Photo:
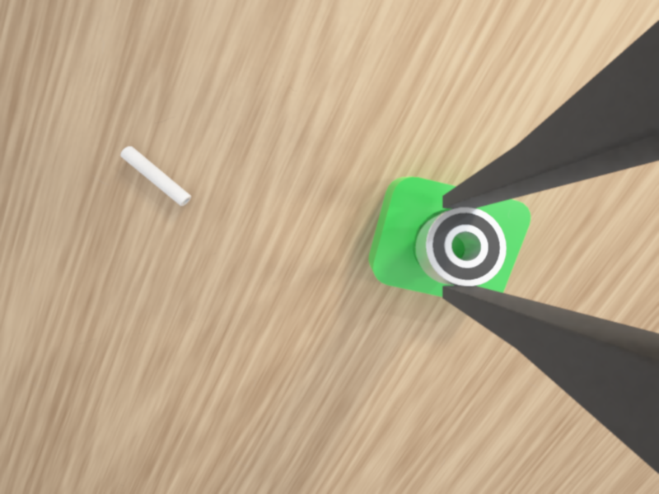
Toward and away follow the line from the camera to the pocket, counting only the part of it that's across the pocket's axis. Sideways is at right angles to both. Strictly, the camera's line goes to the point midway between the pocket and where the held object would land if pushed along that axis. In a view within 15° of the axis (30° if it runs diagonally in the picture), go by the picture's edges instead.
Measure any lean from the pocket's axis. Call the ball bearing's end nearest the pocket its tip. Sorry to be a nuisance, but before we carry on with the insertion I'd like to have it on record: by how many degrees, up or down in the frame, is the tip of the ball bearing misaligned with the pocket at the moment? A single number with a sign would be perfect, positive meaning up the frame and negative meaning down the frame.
-16°
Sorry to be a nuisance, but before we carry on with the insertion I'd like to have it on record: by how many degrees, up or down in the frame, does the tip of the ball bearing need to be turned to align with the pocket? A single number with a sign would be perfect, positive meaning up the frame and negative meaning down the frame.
+16°
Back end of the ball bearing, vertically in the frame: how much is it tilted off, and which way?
16°, up
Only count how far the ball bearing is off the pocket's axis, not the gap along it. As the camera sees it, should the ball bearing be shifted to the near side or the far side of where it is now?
the far side
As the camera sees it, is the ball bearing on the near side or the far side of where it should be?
the near side
